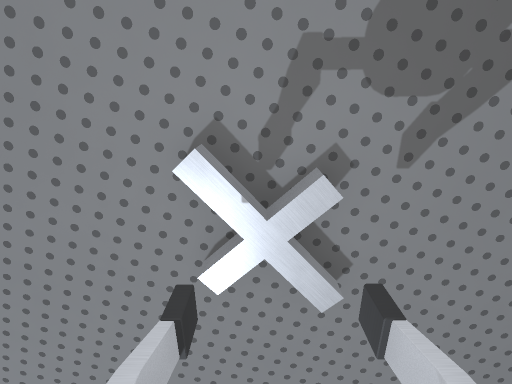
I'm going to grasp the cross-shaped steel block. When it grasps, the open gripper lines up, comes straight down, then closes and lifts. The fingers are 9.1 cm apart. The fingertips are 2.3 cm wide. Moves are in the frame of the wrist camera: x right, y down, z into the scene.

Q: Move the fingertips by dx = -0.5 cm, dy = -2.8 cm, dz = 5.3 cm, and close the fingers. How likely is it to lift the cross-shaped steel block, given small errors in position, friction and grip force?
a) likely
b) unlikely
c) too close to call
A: c

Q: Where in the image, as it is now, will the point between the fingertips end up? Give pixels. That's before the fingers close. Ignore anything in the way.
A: [265, 236]

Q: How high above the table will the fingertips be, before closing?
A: 2.0 cm

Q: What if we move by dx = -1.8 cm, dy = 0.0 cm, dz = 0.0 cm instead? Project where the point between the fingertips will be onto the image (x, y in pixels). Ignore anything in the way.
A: [246, 302]

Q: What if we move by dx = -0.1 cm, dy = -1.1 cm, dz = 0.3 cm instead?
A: [276, 282]

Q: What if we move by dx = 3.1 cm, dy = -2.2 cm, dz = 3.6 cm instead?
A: [317, 248]

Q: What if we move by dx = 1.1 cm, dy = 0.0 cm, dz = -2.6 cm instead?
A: [308, 328]

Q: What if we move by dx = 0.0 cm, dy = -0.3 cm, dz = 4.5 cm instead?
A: [272, 271]

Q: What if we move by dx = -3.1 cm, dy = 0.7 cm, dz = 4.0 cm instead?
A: [229, 287]

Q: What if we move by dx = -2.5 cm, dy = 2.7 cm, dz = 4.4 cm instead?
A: [238, 312]
